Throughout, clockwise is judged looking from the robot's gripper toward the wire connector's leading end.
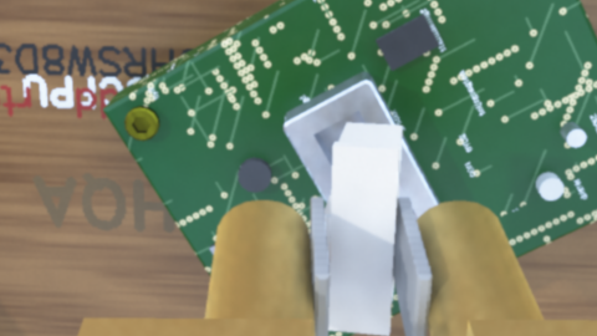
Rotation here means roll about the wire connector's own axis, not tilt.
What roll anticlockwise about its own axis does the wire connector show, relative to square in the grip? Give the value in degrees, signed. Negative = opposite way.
0
